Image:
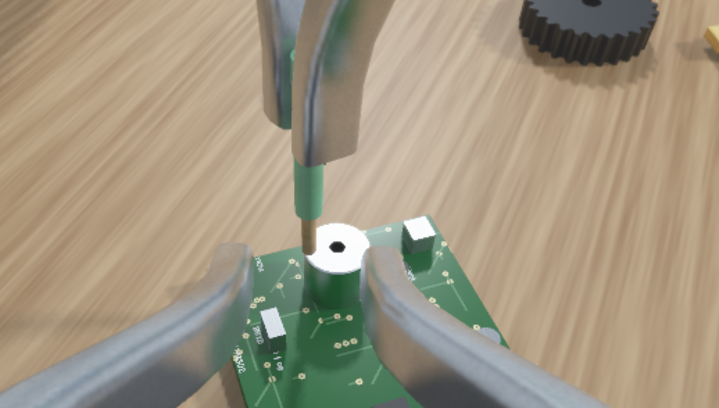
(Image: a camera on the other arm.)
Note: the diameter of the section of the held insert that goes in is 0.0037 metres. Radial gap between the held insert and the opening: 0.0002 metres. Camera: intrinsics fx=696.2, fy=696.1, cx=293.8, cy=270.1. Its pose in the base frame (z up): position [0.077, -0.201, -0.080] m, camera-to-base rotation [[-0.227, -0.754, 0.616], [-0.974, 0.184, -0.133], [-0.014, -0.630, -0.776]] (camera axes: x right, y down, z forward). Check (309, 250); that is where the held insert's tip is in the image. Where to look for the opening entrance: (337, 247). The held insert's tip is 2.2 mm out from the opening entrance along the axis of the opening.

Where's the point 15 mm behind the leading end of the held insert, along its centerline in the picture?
(308, 209)
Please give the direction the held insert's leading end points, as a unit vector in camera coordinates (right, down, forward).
[0.02, 0.64, 0.77]
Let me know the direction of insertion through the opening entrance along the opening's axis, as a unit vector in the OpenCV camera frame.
[0.01, 0.63, 0.78]
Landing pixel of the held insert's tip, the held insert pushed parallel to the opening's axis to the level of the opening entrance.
(309, 256)
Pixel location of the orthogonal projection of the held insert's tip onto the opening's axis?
(337, 241)
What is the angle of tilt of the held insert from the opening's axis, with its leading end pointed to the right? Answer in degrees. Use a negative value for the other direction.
0
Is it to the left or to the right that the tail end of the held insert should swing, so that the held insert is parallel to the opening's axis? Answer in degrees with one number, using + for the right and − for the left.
0
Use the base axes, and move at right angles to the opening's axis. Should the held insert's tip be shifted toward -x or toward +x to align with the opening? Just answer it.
+x
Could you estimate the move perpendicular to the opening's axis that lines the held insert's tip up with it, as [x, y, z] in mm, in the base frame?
[1.3, -7.9, 0.0]
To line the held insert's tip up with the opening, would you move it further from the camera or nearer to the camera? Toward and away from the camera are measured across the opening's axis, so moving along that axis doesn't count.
further
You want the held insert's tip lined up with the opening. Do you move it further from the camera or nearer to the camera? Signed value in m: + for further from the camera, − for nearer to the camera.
0.0034
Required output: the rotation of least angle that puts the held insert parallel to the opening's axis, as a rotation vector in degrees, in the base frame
[0, -1, 0]
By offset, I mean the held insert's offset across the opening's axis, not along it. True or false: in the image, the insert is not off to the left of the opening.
False
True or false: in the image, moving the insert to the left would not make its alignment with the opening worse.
False
